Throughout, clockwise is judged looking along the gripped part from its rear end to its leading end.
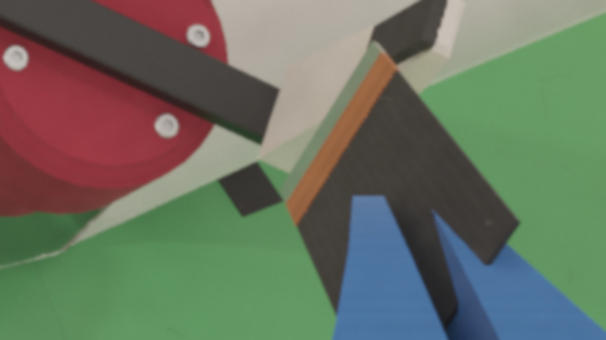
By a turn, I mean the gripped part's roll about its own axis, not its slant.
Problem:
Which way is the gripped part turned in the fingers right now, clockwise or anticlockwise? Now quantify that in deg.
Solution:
Clockwise, 29°
